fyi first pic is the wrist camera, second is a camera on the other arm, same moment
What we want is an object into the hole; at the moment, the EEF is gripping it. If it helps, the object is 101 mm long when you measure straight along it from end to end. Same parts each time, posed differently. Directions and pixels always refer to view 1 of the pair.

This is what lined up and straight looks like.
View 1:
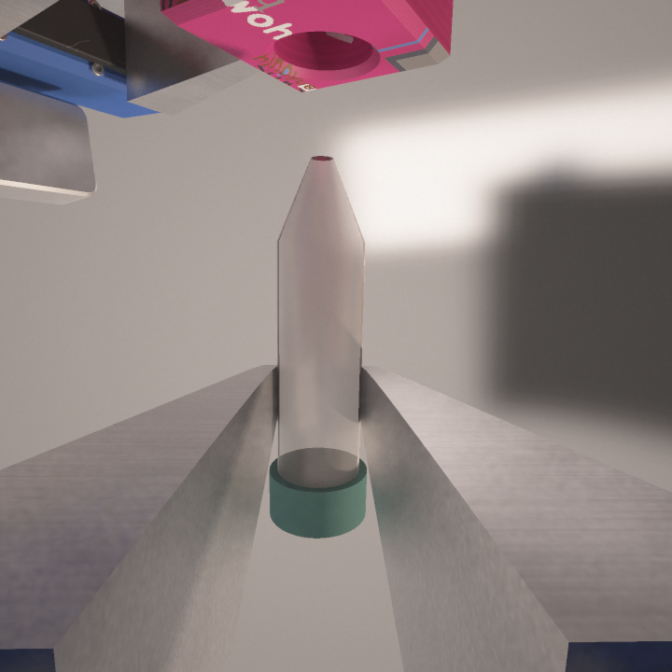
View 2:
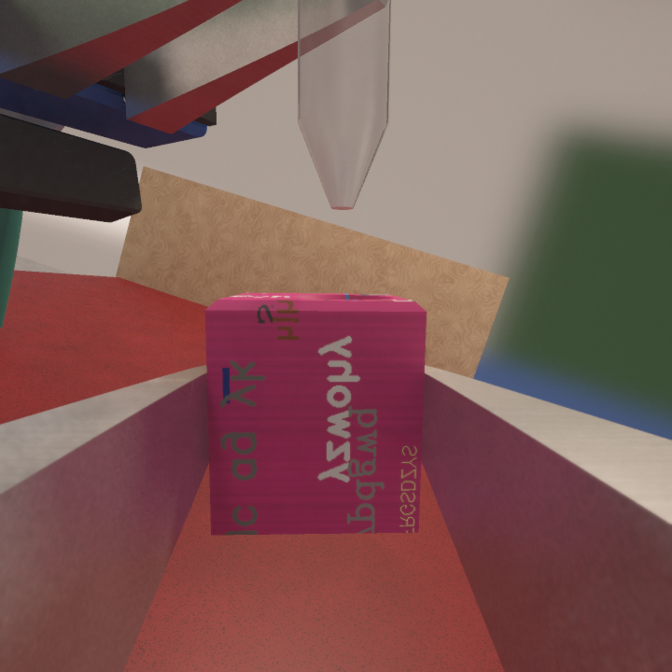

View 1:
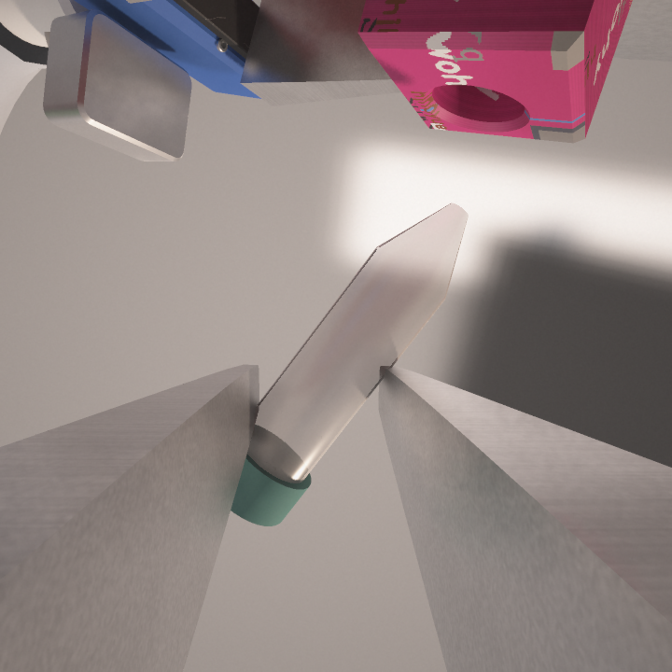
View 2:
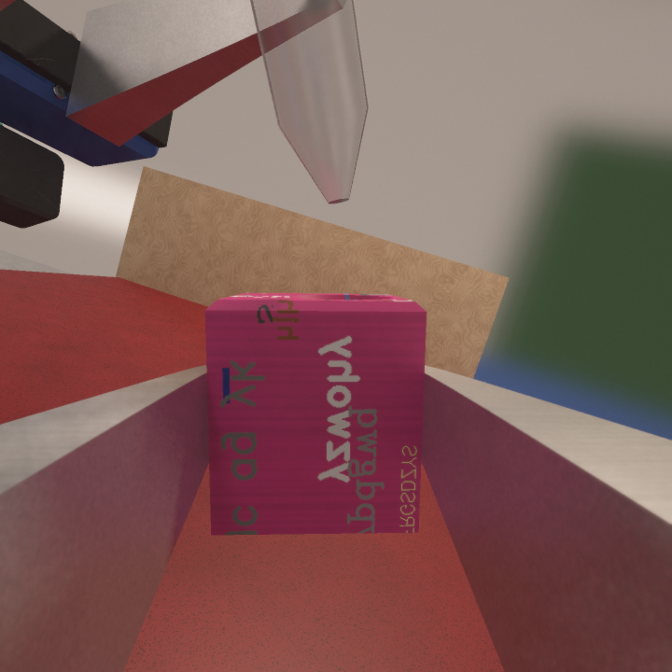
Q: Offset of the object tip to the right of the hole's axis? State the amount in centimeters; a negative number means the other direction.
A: 0.39
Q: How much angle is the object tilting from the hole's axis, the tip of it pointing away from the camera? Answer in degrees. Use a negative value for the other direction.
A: 6
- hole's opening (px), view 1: (474,110)
